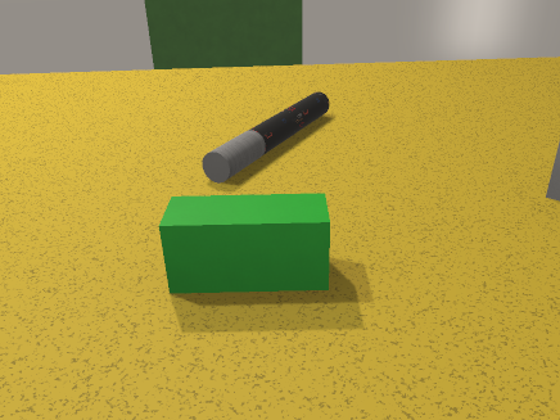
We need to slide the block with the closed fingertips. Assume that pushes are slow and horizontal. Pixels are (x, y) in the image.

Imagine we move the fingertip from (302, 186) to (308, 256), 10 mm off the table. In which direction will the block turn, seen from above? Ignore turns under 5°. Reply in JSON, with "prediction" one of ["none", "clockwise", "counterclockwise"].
{"prediction": "clockwise"}
